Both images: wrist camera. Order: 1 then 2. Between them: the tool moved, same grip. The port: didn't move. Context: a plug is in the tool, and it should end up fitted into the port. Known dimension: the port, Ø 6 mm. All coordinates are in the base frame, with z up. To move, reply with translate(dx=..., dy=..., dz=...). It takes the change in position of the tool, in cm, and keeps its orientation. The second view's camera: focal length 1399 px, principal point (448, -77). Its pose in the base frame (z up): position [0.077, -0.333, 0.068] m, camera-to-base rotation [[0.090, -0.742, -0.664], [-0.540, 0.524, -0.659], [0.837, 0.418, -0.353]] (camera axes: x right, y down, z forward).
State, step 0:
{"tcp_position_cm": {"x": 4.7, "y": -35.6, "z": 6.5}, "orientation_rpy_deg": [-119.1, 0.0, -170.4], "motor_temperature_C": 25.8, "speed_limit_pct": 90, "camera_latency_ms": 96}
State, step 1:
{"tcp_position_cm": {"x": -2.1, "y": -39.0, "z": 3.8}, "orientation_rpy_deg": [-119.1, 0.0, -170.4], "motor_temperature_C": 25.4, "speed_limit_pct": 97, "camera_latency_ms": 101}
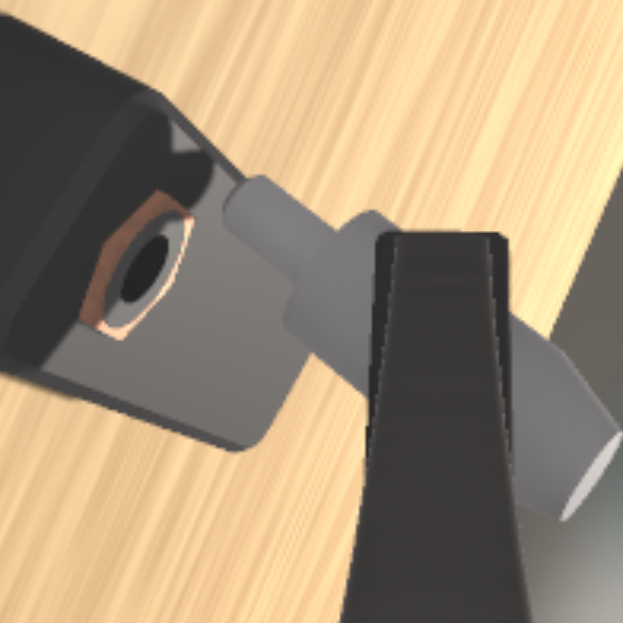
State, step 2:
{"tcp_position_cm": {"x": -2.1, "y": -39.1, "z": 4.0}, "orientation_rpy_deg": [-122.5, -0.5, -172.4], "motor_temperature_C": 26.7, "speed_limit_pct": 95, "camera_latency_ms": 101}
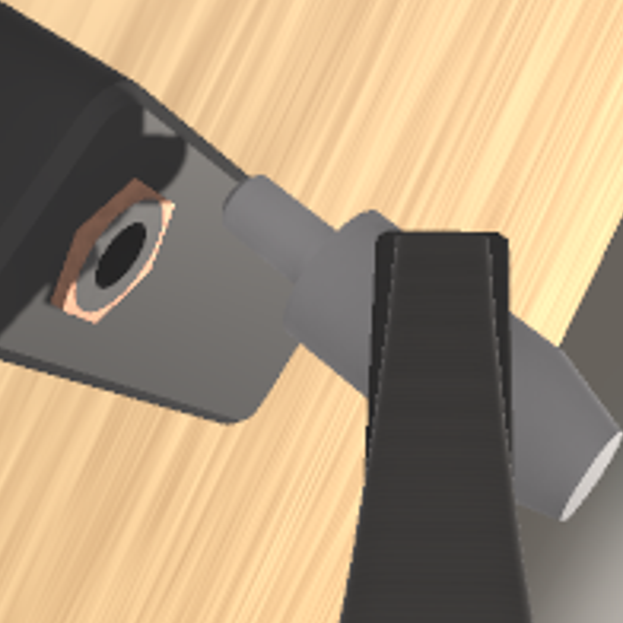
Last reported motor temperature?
26.7 C
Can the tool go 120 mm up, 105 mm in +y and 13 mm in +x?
translate(dx=1.3, dy=10.5, dz=12.0)
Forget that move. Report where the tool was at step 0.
{"x": 4.7, "y": -35.6, "z": 6.5}
